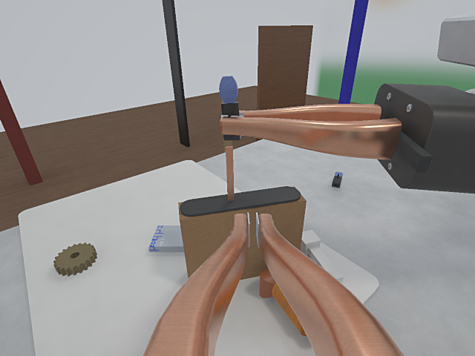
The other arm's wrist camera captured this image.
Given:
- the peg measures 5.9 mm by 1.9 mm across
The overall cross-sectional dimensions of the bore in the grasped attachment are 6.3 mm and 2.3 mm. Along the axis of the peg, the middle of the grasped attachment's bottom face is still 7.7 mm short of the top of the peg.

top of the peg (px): (229, 146)
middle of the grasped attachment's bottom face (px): (232, 138)
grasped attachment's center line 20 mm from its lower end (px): (230, 113)
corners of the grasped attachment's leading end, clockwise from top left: (225, 137), (241, 136), (240, 140), (223, 140)
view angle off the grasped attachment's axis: 70.5°
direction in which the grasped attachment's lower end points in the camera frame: [0.07, 0.88, 0.47]
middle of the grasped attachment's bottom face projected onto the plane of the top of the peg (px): (232, 147)
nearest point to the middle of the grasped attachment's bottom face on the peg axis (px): (228, 137)
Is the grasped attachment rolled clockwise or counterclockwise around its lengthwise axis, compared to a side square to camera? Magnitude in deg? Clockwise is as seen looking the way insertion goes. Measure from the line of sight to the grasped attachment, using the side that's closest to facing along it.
Can't tell exactly from this view: somewhere between 21.0° clockwise and 8.0° counterclockwise. I'd look again from closer, or from another side.
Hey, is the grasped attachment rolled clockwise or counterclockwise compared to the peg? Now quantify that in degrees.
Hard to tell from this view: probably between 45.0° clockwise and 16.0° clockwise. I'd look again from closer, or from another side.
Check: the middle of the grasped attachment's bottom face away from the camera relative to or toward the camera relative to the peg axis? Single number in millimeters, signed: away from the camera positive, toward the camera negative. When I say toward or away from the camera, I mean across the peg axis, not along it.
-2
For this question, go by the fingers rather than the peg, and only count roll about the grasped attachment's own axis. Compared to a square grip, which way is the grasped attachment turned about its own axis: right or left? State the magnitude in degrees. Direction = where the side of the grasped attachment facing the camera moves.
Can't tell exactly from this view: somewhere between 16.0° left and 13.0° right. I'd look again from closer, or from another side.
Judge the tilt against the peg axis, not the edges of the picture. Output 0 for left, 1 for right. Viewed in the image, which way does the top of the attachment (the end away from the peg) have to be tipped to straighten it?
1
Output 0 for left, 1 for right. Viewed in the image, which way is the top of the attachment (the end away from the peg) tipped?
0
